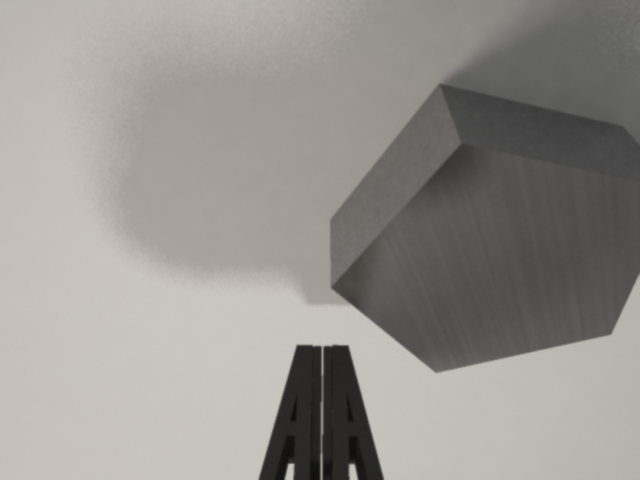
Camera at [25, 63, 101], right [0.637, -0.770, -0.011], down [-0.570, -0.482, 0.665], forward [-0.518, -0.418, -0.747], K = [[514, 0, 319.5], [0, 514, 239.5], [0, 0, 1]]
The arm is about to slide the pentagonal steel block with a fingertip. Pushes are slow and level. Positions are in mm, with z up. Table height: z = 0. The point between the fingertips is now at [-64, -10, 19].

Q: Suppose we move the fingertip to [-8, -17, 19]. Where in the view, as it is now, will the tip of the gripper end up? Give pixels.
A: [511, 252]

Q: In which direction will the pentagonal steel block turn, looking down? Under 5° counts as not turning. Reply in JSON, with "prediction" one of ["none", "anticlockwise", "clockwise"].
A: {"prediction": "none"}
